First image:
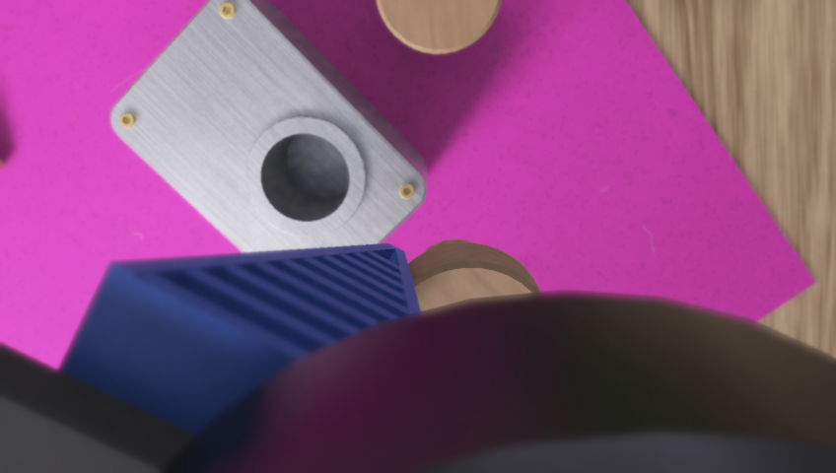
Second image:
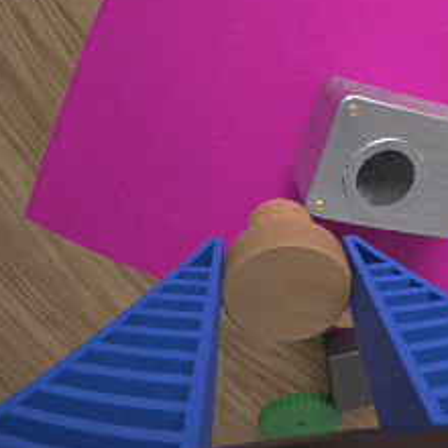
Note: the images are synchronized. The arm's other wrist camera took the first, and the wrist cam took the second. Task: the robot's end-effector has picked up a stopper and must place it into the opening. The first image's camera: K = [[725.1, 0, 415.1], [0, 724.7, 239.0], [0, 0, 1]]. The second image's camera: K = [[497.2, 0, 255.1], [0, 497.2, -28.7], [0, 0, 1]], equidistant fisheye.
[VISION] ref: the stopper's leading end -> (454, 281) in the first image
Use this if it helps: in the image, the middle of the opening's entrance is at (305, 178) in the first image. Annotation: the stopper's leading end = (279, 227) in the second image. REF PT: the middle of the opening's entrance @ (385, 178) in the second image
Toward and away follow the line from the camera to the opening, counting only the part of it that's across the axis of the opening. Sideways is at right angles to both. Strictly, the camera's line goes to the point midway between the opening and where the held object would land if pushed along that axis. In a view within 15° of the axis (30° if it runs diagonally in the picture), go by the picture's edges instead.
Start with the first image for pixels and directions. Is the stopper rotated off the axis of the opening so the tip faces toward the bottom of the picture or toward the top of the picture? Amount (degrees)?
1° up

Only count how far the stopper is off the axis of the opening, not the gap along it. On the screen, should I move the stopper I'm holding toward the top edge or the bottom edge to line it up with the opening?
top

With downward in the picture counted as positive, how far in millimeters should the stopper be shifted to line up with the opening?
-19.3 mm
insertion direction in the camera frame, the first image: [0.02, -0.24, 0.97]
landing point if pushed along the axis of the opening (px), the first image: (450, 249)
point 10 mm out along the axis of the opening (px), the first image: (298, 184)
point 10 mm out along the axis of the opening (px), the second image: (394, 188)

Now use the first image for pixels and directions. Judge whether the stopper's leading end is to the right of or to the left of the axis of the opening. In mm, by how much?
38.8 mm right
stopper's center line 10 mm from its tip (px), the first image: (457, 296)
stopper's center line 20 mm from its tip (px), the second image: (283, 259)
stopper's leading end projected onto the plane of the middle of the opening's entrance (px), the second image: (271, 189)

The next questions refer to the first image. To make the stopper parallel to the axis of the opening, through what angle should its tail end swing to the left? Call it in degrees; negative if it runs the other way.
2

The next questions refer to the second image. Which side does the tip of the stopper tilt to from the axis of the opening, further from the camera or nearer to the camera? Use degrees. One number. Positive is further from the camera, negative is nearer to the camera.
1
